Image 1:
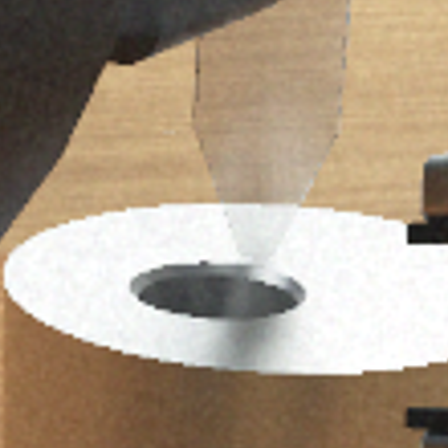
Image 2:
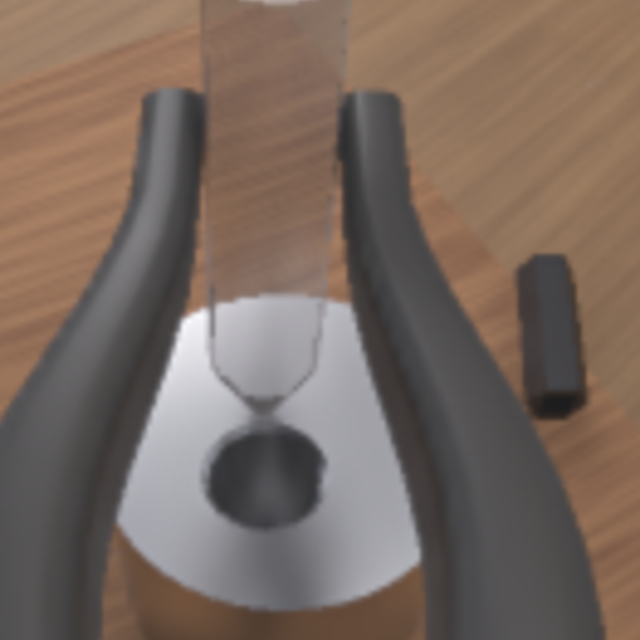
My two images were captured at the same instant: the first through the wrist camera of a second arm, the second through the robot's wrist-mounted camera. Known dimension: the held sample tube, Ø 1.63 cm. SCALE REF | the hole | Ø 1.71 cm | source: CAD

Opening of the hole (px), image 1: (217, 289)
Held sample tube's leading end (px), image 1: (255, 252)
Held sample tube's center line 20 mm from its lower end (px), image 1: (269, 79)
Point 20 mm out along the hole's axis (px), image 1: (227, 108)
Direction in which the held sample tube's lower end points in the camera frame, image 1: [-0.03, 0.94, 0.34]
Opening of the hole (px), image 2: (265, 475)
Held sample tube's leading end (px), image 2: (262, 405)
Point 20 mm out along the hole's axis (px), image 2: (266, 405)
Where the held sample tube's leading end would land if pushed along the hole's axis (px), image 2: (262, 407)
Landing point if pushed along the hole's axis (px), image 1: (255, 258)

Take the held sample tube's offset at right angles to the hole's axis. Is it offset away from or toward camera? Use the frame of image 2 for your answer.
Away

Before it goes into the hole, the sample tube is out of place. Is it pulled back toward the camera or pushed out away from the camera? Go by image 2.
Pushed out

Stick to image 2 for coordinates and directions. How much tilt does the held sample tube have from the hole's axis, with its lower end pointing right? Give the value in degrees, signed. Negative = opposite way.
-1

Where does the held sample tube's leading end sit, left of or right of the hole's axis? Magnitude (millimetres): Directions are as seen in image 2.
Left, 1 mm

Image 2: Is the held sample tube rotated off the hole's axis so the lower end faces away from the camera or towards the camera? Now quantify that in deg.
0°

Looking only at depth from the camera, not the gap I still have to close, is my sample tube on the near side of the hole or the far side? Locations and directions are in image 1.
It's on the far side.

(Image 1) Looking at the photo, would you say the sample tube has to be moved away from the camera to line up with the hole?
No
